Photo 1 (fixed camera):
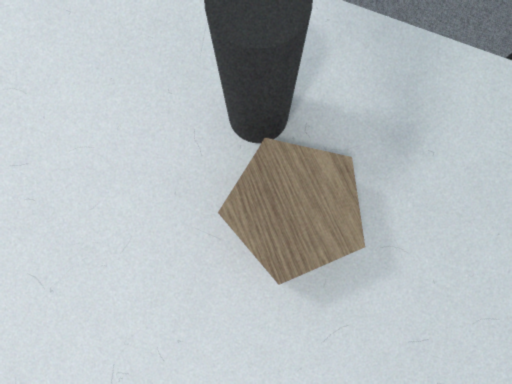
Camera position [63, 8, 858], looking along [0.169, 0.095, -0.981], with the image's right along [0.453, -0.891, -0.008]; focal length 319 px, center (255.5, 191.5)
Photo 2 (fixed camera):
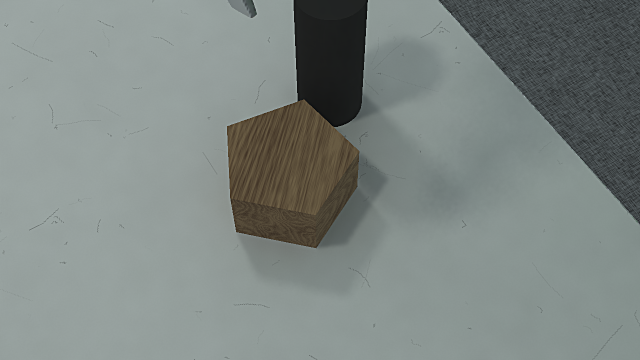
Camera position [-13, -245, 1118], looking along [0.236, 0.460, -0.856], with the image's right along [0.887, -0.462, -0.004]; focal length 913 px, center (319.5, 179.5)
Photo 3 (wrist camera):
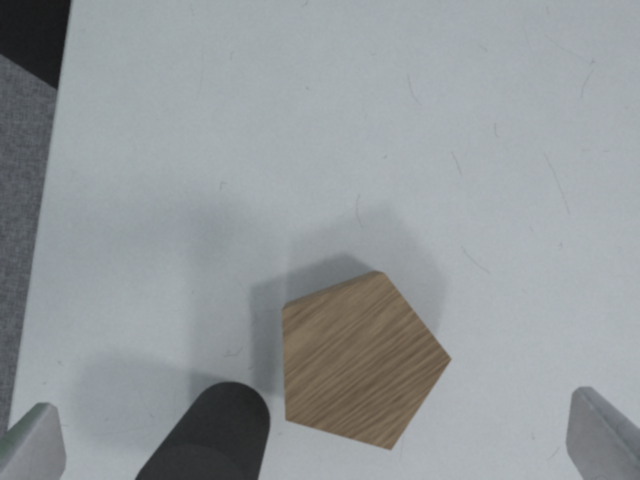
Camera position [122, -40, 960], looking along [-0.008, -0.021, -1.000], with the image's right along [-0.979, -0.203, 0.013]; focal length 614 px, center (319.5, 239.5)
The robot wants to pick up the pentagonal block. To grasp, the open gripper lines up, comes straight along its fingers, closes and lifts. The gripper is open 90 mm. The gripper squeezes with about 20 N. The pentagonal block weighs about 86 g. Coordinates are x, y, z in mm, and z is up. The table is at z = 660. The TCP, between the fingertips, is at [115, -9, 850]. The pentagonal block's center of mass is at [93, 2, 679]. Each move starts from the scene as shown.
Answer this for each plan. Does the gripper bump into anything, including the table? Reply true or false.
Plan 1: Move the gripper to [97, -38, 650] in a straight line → true
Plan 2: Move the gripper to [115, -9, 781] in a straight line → false
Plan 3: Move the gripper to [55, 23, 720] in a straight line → false
